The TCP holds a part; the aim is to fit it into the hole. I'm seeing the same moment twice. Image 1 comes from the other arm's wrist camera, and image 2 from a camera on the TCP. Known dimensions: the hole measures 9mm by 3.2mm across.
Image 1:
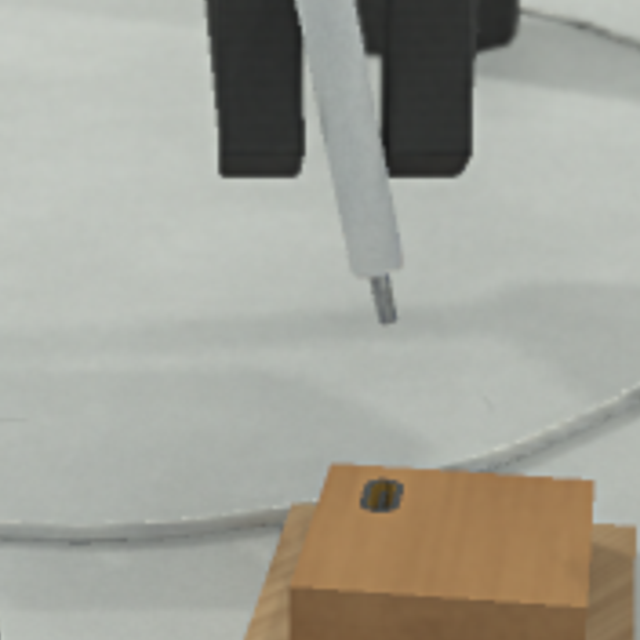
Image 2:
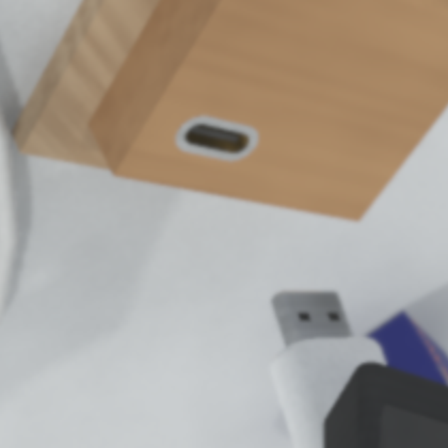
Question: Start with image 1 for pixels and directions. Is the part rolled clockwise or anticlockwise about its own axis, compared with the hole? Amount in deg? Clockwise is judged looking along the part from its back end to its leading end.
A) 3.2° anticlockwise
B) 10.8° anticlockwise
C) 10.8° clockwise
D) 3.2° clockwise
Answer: B
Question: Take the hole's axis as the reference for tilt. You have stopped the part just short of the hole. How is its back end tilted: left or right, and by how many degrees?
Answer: Left, 12.1°
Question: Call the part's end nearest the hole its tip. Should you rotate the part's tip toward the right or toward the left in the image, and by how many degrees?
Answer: Toward the left, 12.1°
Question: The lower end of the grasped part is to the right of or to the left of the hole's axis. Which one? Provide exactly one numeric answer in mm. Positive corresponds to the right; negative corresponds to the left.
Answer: 0.0
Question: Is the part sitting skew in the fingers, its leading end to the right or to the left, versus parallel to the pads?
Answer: Right
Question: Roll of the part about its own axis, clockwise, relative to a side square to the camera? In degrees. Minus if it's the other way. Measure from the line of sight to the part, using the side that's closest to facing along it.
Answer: -1.3
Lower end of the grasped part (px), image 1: [386, 315]
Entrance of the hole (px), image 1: [381, 495]
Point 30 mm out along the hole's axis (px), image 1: [387, 279]
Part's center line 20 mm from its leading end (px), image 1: [357, 165]
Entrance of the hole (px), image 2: [217, 138]
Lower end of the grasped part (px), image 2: [304, 295]
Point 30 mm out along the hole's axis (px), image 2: [324, 329]
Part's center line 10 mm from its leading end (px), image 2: [332, 378]
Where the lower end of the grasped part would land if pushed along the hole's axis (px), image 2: [216, 138]
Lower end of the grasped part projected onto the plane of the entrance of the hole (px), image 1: [381, 495]
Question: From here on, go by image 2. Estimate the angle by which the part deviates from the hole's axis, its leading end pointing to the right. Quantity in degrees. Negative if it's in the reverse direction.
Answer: +9.5
